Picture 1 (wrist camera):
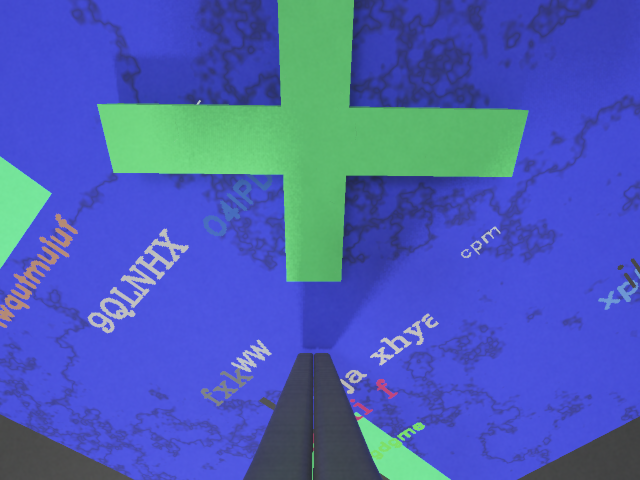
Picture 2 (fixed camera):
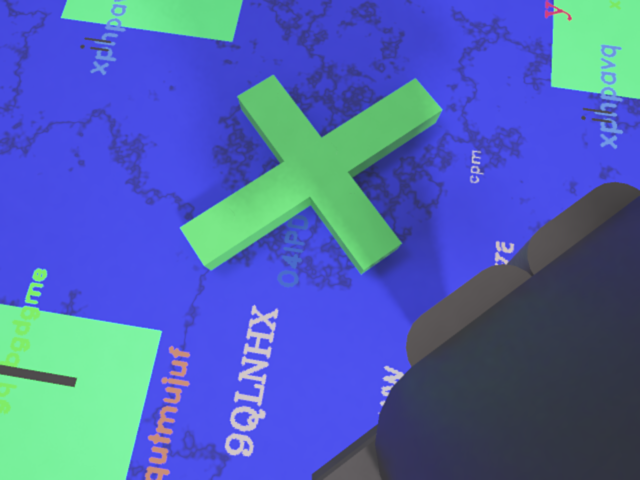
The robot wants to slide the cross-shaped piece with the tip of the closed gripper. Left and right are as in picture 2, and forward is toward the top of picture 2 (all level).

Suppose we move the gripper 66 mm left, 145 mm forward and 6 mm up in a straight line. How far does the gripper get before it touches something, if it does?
About 36 mm
